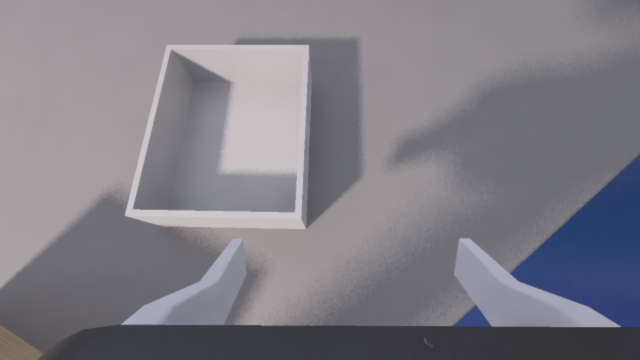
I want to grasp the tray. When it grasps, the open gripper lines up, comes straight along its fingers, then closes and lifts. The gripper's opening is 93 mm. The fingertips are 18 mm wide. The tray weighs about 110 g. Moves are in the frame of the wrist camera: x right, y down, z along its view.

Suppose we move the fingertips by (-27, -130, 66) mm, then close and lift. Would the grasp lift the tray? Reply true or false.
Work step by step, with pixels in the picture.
Open fingertips: (232, 39) and (368, 37)
Their height above the table: 67 mm
Way in: clear.
Between the pads: nothing. They close 23 mm short of it.
Answer: false
